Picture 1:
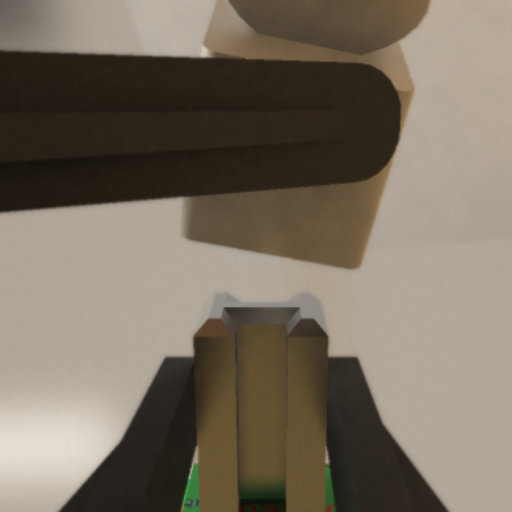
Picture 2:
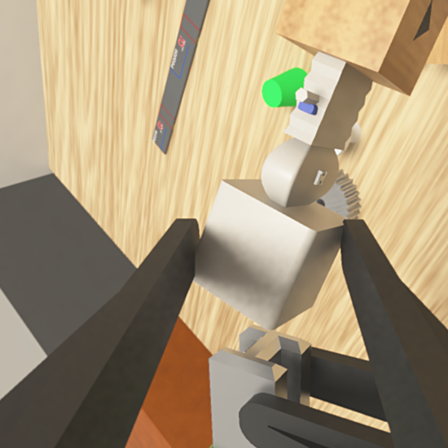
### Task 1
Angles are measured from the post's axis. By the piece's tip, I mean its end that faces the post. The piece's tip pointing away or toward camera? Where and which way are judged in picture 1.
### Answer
away
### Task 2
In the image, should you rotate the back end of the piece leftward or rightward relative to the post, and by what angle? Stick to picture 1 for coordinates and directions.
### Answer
Leftward, 11°
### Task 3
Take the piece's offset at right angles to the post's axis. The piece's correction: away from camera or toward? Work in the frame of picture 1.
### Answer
Toward the camera.
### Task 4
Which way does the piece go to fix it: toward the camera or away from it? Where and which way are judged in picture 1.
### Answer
Toward the camera, 3.4 mm.
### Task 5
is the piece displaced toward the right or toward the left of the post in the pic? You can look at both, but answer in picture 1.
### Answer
toward the right
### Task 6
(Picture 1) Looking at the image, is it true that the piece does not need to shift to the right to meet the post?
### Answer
Yes
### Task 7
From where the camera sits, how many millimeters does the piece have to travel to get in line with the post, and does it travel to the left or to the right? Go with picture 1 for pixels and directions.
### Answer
1.6 mm, to the left
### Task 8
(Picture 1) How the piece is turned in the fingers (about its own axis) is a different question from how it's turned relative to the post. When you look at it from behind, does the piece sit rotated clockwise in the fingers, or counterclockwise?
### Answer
clockwise
